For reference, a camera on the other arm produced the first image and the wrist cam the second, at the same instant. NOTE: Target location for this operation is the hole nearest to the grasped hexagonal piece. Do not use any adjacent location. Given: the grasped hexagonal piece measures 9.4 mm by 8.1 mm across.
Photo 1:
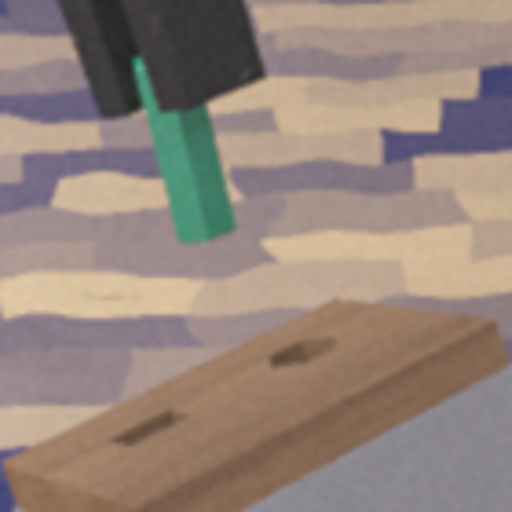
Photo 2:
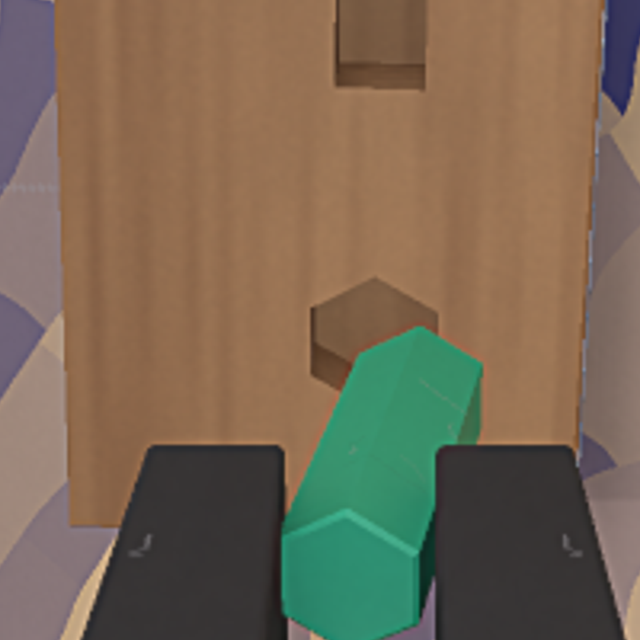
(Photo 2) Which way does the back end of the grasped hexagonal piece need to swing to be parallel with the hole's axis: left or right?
Right
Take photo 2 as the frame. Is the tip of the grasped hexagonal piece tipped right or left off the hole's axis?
Right
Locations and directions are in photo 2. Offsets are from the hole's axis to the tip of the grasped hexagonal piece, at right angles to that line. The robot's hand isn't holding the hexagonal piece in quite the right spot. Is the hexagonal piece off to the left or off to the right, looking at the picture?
It's off to the right.
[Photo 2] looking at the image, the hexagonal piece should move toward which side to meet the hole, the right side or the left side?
the left side
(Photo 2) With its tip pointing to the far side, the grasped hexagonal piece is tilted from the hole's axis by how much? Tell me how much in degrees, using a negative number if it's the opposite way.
-1
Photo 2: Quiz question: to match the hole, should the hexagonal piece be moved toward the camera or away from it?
Away from it
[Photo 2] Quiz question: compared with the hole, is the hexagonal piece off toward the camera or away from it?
Toward it
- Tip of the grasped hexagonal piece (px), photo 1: (206, 231)
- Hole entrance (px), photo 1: (302, 351)
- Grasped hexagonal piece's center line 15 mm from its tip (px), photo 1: (181, 127)
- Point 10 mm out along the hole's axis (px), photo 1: (281, 284)
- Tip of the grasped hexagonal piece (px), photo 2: (421, 388)
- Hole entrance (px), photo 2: (373, 344)
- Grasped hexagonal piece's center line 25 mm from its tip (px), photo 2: (346, 584)
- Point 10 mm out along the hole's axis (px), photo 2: (367, 404)
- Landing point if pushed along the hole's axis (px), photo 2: (428, 267)
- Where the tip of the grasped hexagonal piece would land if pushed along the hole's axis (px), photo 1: (250, 367)
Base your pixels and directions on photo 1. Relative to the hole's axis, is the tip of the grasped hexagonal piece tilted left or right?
Left
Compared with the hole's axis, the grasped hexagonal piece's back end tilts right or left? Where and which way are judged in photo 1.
Right
